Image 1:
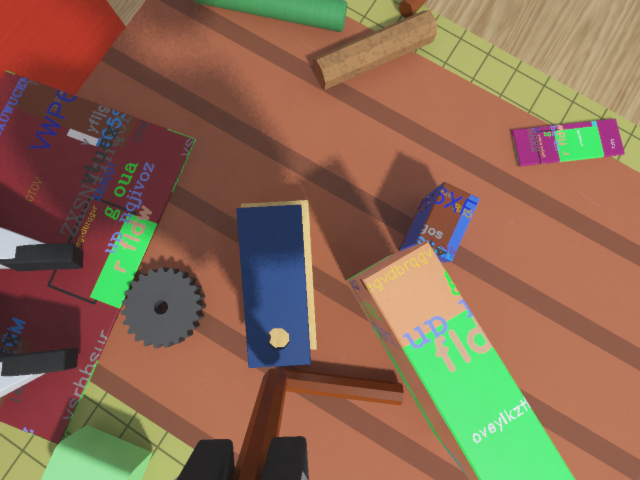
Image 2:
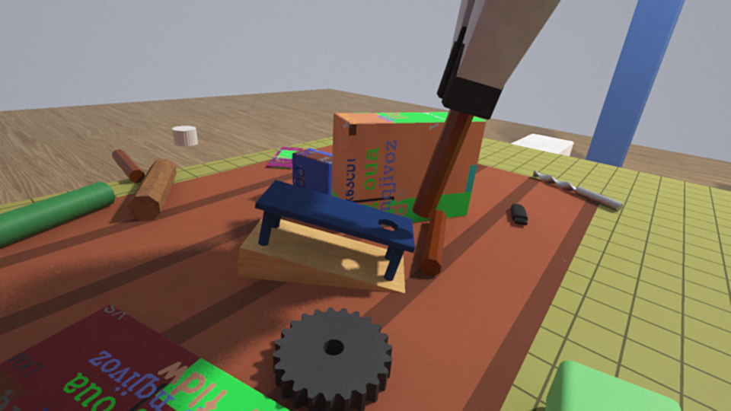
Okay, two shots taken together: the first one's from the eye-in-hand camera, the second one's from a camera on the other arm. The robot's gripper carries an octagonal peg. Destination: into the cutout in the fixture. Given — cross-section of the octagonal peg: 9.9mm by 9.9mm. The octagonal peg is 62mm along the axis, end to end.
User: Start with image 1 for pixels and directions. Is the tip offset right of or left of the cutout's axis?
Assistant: Right
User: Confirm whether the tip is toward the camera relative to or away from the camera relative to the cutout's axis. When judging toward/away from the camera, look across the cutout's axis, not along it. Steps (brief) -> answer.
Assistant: Image 1: tip at (275, 379), cutout at (278, 339)
Image 2: tip at (422, 212), cutout at (388, 224)
Let g be the gap along the axis, d the offset away from image 1's camera, and s the offset to the right in image 1
s ≈ 3.2 mm
In image 1 it looks 16.3 mm out along the axis: 0.38 g + 0.93 d - 0.02 s = 16.3
In image 2 it looks 10.8 mm out along the axis: 0.9 g - 0.07 d + 0.43 s = 10.8
Solving: g = 11.5 mm, d = 12.9 mm
Answer: Away
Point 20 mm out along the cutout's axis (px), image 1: (272, 358)
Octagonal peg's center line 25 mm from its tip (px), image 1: (267, 415)
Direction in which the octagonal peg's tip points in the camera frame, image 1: [-0.02, -0.08, 1.00]
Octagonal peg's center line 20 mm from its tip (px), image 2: (437, 174)
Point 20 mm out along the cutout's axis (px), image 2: (401, 188)
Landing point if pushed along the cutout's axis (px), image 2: (414, 232)
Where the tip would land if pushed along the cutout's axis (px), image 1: (278, 367)
